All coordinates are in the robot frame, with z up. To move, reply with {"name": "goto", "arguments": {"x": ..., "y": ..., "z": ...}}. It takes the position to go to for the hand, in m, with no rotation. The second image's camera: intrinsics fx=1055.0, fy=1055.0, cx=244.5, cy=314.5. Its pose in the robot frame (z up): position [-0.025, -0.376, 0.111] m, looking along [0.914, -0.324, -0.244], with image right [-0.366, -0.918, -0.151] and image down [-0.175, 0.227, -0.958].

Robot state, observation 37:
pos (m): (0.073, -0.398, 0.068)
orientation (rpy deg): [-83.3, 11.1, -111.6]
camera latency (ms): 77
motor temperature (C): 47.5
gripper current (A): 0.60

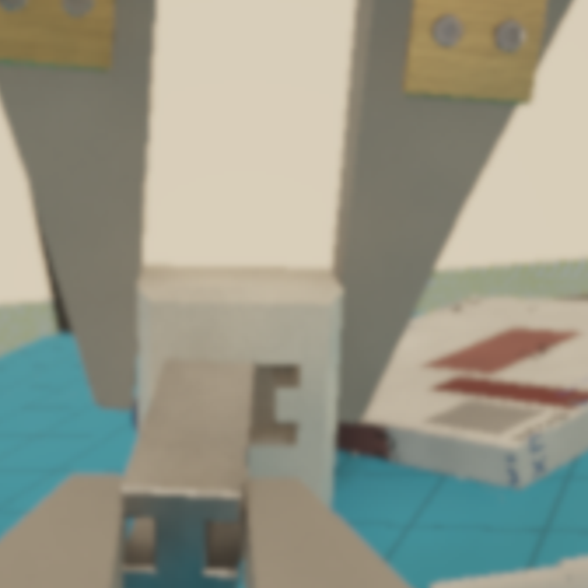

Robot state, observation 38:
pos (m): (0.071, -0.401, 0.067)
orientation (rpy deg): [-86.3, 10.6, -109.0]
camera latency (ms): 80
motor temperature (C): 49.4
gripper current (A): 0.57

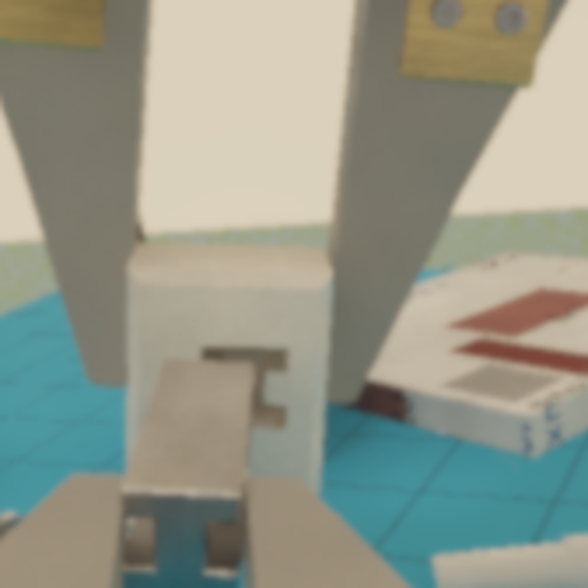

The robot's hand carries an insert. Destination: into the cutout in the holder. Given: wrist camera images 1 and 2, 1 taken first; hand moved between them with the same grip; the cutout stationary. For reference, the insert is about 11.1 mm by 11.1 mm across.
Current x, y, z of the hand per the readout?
(0.071, -0.401, 0.067)
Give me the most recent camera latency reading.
80 ms
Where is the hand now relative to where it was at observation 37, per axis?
(-0.002, -0.003, -0.001)
